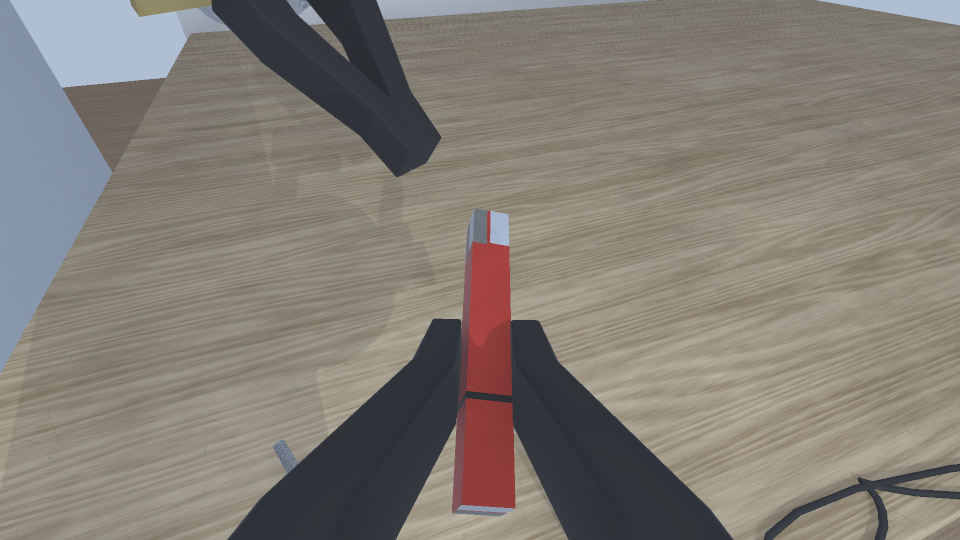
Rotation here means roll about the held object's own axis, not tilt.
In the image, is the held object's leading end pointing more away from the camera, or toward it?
away

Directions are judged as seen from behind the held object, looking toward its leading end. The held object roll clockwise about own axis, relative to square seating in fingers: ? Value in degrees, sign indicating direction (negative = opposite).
13
